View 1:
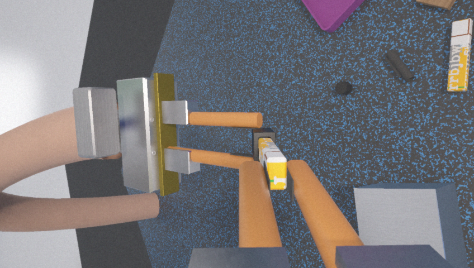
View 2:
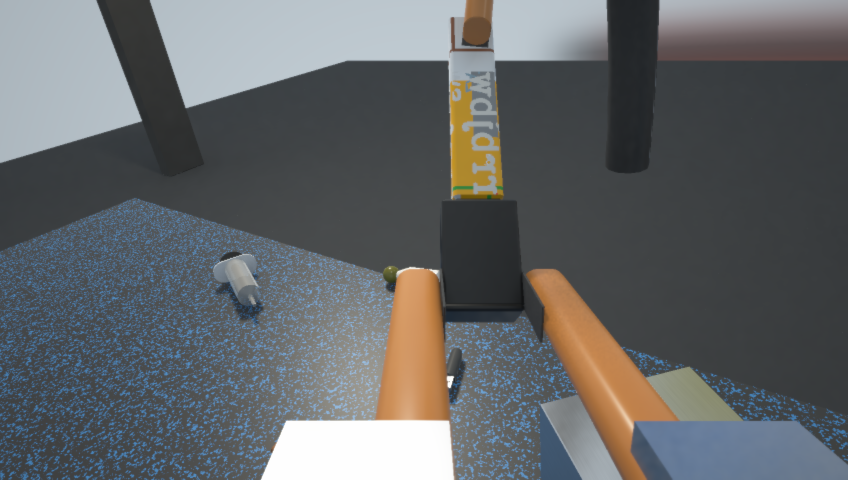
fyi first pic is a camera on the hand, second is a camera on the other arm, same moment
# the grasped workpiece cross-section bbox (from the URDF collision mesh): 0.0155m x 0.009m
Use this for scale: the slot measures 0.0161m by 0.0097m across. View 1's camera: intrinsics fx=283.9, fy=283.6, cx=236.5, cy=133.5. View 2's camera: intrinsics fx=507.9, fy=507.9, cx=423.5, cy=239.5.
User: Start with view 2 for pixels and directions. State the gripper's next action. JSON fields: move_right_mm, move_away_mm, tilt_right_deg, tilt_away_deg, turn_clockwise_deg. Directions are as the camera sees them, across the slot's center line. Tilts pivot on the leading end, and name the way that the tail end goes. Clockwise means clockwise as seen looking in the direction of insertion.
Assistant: {"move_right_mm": -0.3, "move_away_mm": 0.0, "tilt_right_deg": 0, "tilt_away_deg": 0, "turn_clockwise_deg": 0}
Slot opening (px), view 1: [264, 147]
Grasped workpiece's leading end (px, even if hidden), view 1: [264, 148]
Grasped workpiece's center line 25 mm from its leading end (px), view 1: [268, 155]
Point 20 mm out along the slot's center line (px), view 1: [267, 152]
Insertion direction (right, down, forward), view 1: [0.02, -0.12, 0.99]
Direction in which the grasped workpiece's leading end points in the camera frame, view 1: [0.02, -0.12, 0.99]
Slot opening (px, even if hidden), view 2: [476, 210]
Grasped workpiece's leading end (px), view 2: [477, 203]
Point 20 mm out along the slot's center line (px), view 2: [474, 154]
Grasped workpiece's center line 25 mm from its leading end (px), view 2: [474, 134]
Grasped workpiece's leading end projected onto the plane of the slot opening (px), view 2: [477, 210]
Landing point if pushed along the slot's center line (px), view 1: [264, 147]
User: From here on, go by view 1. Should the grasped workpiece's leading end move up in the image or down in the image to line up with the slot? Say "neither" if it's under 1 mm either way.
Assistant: neither
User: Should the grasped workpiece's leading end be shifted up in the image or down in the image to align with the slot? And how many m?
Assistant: 0.0003 m up
